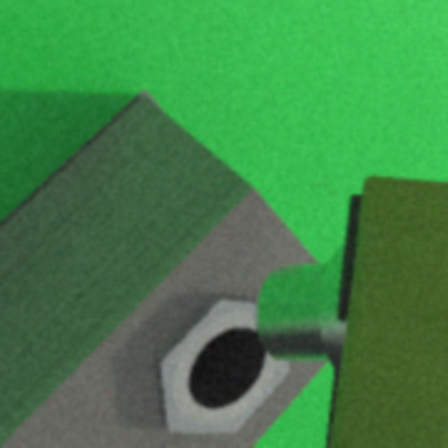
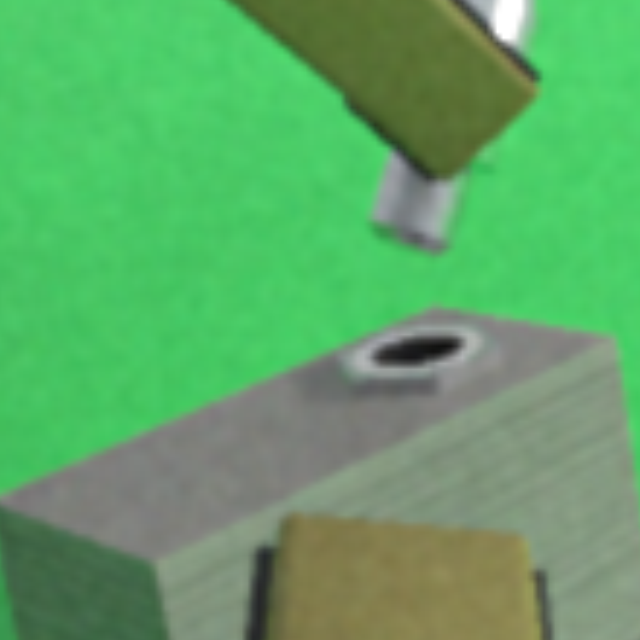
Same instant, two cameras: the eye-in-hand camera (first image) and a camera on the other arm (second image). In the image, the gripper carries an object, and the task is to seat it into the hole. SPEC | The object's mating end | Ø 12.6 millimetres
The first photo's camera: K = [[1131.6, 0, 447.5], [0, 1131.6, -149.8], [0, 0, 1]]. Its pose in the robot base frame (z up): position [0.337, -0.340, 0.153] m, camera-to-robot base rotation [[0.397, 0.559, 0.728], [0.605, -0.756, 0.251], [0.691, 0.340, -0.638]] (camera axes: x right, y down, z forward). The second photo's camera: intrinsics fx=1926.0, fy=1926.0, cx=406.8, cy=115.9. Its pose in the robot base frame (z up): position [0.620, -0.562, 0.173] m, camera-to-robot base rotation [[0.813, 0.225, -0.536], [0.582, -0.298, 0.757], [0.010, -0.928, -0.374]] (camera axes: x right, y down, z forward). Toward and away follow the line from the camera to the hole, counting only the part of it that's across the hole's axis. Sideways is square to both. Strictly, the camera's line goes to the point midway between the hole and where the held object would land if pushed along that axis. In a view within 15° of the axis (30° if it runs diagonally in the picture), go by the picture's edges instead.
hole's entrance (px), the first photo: x=227, y=367
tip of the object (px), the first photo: x=273, y=313
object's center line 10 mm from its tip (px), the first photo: x=332, y=310
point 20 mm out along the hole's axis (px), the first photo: x=293, y=443
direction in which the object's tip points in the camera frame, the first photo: [-0.88, 0.21, 0.43]
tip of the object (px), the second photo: x=406, y=248
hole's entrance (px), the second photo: x=417, y=350
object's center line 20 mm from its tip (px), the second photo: x=447, y=112
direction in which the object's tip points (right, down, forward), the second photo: [-0.28, 0.94, -0.18]
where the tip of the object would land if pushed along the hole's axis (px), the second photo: x=418, y=318
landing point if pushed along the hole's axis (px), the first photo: x=239, y=279

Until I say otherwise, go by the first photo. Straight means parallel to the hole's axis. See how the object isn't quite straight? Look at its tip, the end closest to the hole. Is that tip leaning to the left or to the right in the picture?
Left

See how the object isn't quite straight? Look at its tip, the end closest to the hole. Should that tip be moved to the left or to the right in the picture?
Right

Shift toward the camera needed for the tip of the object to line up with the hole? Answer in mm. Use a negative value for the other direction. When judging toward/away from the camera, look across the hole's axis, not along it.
-10

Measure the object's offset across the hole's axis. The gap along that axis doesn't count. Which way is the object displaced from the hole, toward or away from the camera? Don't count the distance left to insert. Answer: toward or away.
toward

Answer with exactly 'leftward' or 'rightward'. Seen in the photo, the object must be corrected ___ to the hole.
leftward
